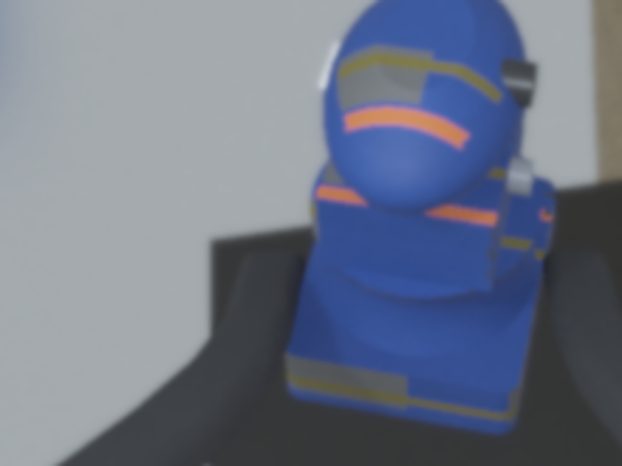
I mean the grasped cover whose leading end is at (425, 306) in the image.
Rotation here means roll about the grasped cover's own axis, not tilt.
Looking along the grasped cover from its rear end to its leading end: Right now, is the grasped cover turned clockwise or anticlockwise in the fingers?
clockwise
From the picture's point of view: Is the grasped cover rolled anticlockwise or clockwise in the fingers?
clockwise
